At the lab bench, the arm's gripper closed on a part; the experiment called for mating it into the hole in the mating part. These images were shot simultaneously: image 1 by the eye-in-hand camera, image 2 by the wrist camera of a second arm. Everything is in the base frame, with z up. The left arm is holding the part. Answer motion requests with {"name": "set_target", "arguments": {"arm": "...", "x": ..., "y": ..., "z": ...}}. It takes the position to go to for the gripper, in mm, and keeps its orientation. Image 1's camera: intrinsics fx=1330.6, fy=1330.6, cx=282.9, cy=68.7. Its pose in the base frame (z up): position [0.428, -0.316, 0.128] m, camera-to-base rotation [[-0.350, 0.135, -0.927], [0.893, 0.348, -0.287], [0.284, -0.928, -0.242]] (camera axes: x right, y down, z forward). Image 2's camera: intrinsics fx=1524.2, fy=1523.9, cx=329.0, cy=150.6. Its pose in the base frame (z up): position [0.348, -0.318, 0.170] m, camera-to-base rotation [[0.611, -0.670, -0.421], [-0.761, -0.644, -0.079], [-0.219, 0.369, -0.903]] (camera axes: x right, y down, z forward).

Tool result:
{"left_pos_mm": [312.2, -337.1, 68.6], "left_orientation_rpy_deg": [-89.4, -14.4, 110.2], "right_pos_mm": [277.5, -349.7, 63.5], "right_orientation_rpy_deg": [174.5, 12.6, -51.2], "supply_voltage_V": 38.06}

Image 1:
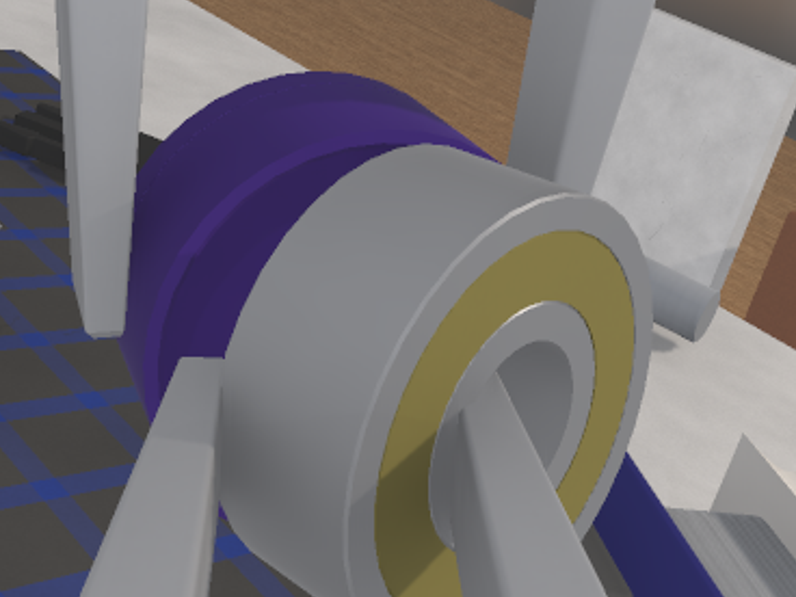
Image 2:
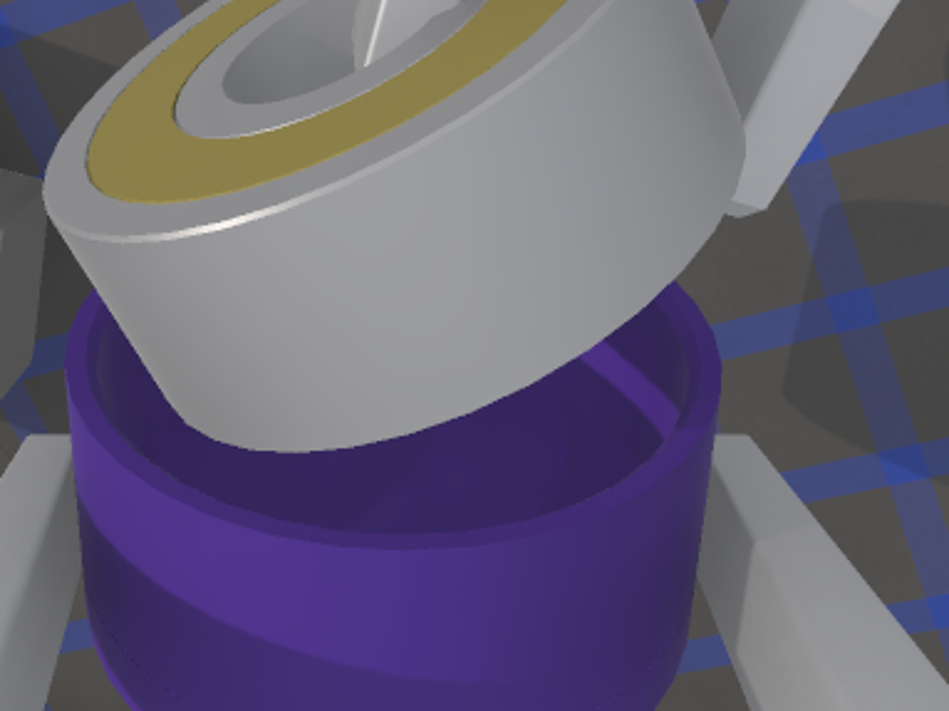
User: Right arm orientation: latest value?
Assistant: [174.5, 12.6, -51.2]
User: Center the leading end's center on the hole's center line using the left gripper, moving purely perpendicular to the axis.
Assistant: {"name": "set_target", "arguments": {"arm": "left", "x": 310.0, "y": -333.9, "z": 64.7}}
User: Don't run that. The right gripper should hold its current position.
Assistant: {"name": "set_target", "arguments": {"arm": "right", "x": 277.5, "y": -349.7, "z": 63.5}}
